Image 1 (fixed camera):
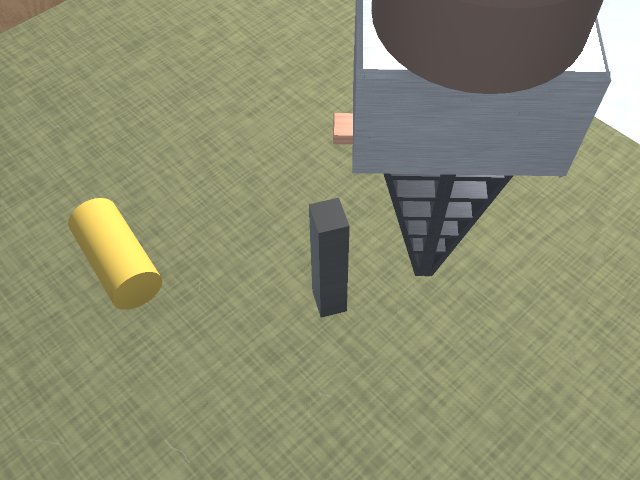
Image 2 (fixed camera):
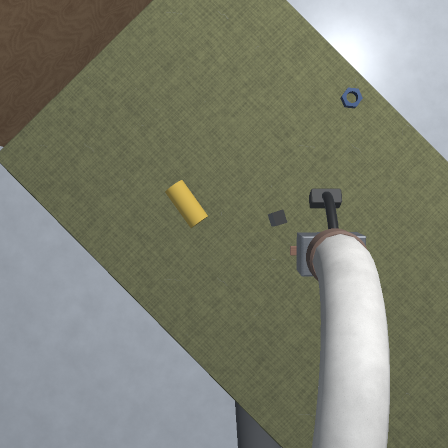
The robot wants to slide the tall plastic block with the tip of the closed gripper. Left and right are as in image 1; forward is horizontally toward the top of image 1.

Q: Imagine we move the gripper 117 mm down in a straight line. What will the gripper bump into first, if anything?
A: The table
